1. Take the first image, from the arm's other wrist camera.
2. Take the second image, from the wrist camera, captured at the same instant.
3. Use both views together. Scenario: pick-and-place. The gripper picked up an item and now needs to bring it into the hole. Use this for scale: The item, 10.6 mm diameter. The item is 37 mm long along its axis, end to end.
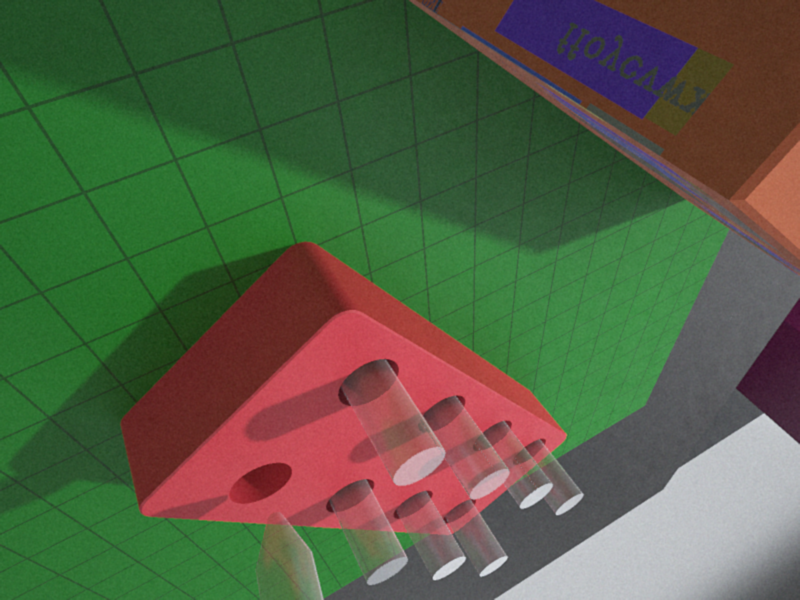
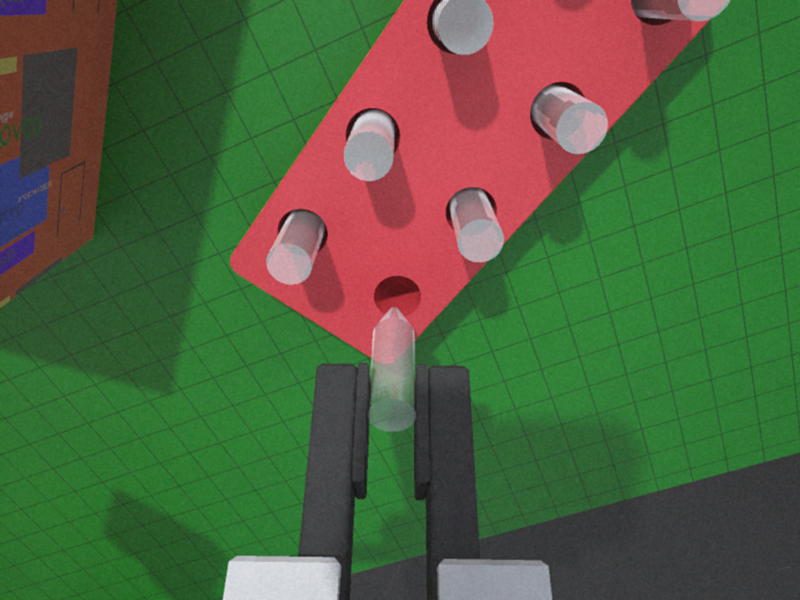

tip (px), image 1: (274,515)
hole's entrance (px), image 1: (261,483)
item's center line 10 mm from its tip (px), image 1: (284,564)
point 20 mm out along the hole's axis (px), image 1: (296,573)
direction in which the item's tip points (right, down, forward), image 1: [-0.34, -0.65, 0.68]
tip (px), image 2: (394,311)
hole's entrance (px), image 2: (397,297)
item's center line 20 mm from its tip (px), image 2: (393,362)
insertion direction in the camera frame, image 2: [0.00, -0.47, 0.88]
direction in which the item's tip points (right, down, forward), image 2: [0.00, -0.60, 0.80]
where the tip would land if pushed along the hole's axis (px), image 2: (394,297)
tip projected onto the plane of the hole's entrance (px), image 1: (261,481)
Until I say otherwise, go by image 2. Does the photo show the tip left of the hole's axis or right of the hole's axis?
left
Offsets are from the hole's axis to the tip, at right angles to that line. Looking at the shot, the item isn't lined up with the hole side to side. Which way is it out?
Left
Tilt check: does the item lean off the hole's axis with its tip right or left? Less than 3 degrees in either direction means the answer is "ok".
ok
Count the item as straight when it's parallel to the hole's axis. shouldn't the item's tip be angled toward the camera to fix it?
no
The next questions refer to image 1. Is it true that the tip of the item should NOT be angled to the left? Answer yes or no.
no
